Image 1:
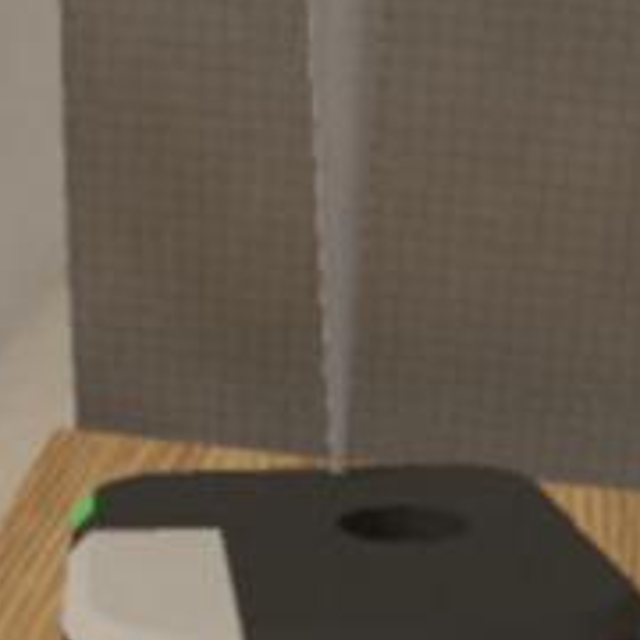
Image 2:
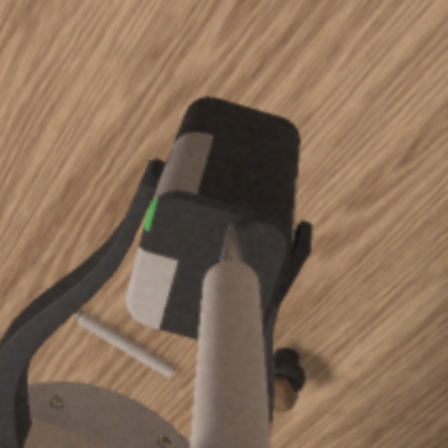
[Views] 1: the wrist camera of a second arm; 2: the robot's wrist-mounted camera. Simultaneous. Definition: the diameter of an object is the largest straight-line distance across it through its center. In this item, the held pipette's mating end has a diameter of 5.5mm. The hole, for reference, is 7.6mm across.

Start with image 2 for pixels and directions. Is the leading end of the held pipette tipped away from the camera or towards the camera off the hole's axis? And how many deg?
Away, 10.8°
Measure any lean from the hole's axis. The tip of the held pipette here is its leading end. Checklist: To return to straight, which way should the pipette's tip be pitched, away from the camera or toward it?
The tip should be pitched 10.8° toward the camera.
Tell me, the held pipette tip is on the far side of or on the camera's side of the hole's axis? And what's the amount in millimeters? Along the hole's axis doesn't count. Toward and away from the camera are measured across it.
Camera's side, 11 mm
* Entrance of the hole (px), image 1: [403, 523]
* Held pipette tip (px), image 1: [340, 473]
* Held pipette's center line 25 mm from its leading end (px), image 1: [346, 76]
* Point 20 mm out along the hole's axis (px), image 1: [408, 167]
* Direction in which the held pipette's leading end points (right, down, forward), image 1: [-0.01, 1.00, -0.04]
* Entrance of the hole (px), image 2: [227, 275]
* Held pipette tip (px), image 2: [231, 226]
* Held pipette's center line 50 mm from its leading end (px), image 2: [231, 322]
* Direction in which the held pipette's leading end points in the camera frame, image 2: [-0.07, -0.28, 0.96]
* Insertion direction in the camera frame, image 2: [0.02, -0.44, 0.90]
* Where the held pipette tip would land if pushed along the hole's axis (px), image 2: [231, 225]
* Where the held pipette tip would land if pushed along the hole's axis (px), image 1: [340, 476]
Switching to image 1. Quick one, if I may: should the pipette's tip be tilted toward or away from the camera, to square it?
Away
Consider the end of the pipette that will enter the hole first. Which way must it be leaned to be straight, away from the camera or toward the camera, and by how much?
Away from the camera, 11.2°
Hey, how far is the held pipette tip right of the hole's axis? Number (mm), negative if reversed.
-4
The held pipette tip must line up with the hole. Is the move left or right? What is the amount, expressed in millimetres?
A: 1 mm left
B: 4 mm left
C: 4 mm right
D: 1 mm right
C
